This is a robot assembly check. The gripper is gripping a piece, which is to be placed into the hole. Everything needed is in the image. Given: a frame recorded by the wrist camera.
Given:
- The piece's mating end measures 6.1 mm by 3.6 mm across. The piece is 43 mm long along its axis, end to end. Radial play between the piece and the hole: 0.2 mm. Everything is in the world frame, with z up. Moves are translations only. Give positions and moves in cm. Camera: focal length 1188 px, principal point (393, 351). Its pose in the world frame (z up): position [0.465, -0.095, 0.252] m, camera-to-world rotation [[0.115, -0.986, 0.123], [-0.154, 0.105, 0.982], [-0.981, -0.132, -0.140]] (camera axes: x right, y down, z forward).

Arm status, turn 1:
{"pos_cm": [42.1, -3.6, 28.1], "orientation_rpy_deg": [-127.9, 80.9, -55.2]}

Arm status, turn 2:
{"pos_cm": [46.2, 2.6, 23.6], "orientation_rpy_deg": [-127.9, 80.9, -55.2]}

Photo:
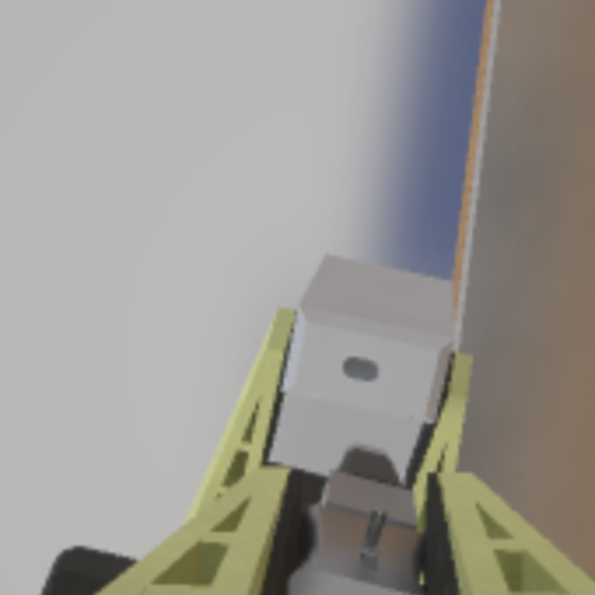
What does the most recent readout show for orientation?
[-127.9, 80.9, -55.2]
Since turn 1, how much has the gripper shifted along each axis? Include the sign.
[4.1, 6.2, -4.5]
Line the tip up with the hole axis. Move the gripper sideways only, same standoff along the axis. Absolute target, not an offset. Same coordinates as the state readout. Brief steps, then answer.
Now at [46.2, 2.6, 23.6]
Move by [-0.7, 0.4, 0.4]
x: 46.2 - 0.7 = 45.5
y: 2.6 + 0.4 = 3.0
z: 23.6 + 0.4 = 24.0
Final answer: [45.5, 3.0, 24.0]
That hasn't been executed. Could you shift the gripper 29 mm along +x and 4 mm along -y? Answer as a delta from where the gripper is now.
[2.9, -0.4, 0.0]
